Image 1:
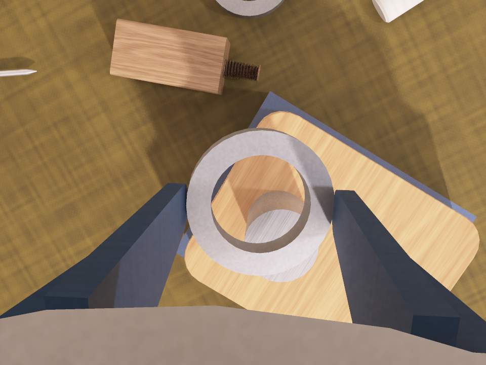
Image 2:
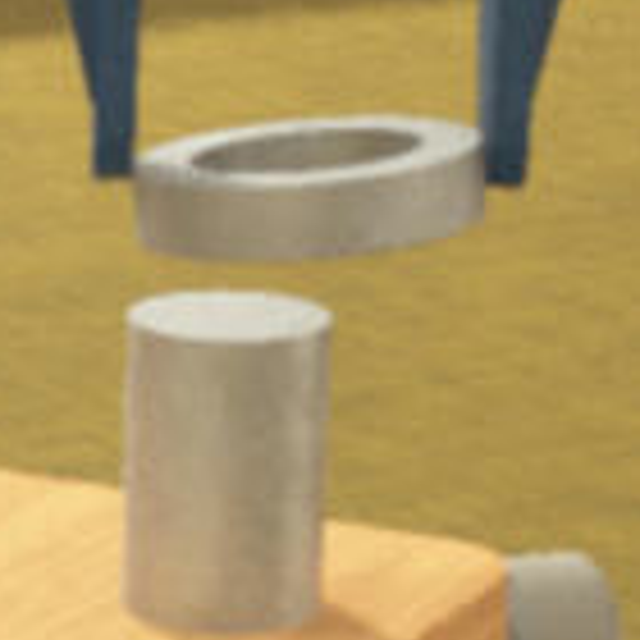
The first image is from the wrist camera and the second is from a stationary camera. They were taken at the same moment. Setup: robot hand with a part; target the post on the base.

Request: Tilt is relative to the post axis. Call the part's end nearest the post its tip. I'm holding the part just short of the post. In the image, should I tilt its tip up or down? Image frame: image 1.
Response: Down
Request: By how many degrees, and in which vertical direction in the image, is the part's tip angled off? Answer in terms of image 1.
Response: 2° up
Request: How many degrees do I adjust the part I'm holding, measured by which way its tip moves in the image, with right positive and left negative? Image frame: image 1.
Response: 6°
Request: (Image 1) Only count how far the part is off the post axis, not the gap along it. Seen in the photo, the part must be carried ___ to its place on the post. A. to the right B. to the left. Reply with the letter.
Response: A
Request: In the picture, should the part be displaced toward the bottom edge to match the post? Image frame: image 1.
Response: Yes
